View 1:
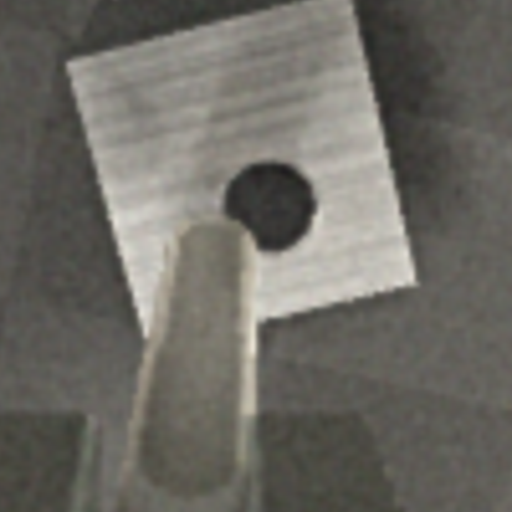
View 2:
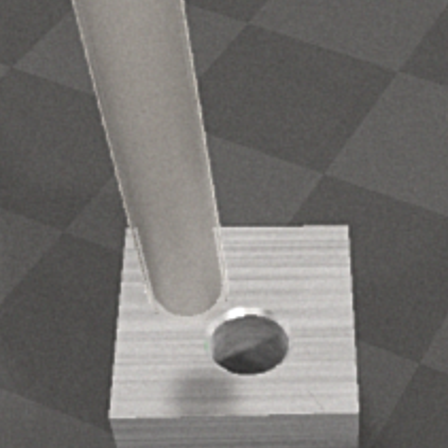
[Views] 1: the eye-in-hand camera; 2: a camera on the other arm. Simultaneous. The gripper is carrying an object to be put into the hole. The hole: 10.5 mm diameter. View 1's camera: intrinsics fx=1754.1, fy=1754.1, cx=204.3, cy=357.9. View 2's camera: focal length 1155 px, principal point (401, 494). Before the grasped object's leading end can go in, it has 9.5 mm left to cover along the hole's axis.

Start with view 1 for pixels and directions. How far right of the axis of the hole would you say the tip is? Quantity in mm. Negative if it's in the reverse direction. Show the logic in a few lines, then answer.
Tip at (211, 255), hole at (269, 209)
Gap along the axis ≈ 9.5 mm
Pushed straight in, it lands at (212, 231)
Its miss has a component of 56.4 px left
Scale that way ≈ 9.06 px/mm
Offset = 56.4 / 9.06 = 6.2 mm
Answer: -6.2

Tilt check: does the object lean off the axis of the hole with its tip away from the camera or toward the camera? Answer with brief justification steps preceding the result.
Tip at (211, 255)
50 mm back along its center line: (187, 464)
If it were straight, that would be at (199, 436)
The difference has a component of 28.4 px away from the camera
At about 11.68 px/mm, that's 28.4 / 11.68 = 2.4 mm
Its rear end leans asin(2.4 / 50) = 3° that way, so its tip points toward the camera
Answer: toward

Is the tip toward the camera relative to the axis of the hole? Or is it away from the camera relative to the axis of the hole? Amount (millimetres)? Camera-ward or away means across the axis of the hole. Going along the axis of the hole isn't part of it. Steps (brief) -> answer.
View 1: tip at (211, 255), hole at (269, 209)
View 2: tip at (189, 296), hole at (248, 340)
Let g be the gap along the axis, d the offset away from view 1's camera, and s the offset to the right in view 1
s ≈ -6.2 mm
In view 1 it looks 4.5 mm out along the axis: 0.26 g + 0.96 d + 0.06 s = 4.5
In view 2 it looks 6.0 mm out along the axis: 0.66 g - 0.71 d - 0.25 s = 6.0
Solving: g = 9.4 mm, d = 2.5 mm
Answer: 2.5 mm away

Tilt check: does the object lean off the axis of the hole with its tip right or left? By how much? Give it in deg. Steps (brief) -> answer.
Tip at (211, 255)
50 mm back along its center line: (187, 464)
If it were straight, that would be at (199, 436)
The difference has a component of 12.2 px left
At about 12.65 px/mm, that's 12.2 / 12.65 = 1.0 mm
Its rear end leans asin(1.0 / 50) = 1° that way, so its tip points right
Answer: 1 deg right
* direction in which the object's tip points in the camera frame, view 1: [0.04, -0.38, 0.92]
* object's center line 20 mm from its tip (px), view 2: (164, 174)
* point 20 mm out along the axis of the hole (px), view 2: (238, 226)
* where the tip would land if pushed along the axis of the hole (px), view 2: (197, 347)
